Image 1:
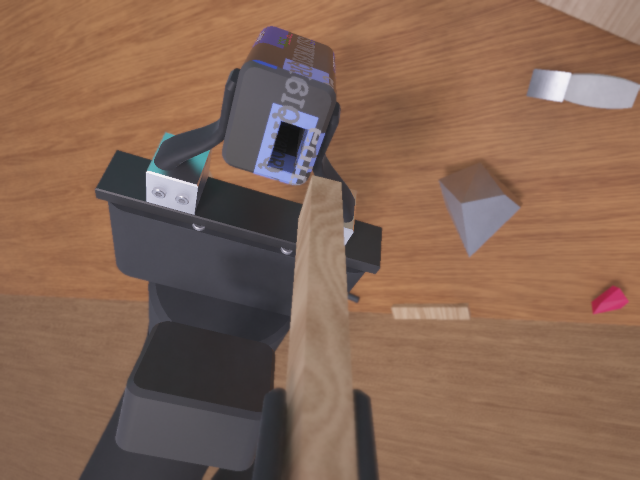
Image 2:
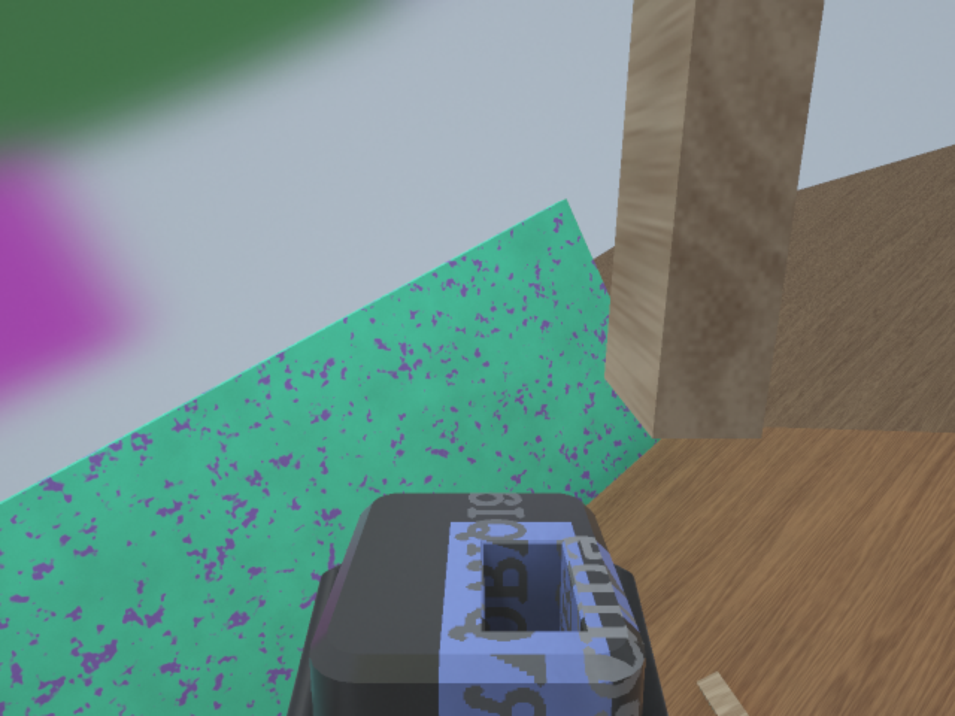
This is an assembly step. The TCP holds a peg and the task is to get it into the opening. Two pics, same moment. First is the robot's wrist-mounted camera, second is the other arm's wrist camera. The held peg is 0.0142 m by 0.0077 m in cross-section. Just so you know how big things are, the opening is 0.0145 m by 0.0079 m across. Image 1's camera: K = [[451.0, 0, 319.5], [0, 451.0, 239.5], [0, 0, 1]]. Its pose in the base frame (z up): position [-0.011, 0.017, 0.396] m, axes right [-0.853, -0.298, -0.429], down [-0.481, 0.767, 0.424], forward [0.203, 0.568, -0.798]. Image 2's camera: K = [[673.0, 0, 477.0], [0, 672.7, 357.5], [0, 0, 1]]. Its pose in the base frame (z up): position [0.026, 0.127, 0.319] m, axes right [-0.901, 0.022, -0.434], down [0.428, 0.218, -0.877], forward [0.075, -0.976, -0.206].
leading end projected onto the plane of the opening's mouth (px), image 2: (659, 602)
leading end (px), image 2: (672, 404)
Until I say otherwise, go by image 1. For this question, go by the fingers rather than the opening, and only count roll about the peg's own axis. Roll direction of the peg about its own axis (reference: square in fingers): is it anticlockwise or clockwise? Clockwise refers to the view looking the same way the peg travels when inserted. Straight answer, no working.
clockwise
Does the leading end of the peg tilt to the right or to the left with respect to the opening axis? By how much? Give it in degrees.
left, 1°
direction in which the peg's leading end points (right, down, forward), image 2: [-0.02, 0.96, 0.26]
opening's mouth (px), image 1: (287, 148)
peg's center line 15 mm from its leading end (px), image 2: (693, 210)
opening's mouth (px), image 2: (527, 580)
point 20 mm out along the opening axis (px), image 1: (281, 183)
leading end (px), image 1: (319, 201)
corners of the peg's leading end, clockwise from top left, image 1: (312, 175), (341, 182), (325, 225), (298, 219)
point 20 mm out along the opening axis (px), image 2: (531, 363)
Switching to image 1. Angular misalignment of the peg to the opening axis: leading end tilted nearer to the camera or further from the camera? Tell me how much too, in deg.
nearer, 3°
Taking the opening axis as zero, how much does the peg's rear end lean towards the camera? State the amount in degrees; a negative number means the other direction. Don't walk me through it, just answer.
-3
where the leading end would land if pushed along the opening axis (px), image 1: (320, 170)
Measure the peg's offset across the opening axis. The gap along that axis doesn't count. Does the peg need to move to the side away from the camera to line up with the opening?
No
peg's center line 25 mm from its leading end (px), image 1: (318, 265)
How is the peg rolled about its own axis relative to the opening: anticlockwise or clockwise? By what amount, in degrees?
anticlockwise, 3°
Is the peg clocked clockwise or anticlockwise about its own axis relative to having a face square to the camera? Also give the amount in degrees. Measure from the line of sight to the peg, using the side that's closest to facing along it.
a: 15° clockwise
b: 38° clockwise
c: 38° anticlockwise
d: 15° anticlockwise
a
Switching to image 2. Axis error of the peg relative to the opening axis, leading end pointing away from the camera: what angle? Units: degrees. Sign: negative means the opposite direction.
2
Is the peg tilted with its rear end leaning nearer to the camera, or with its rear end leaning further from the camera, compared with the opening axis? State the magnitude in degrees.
nearer, 2°
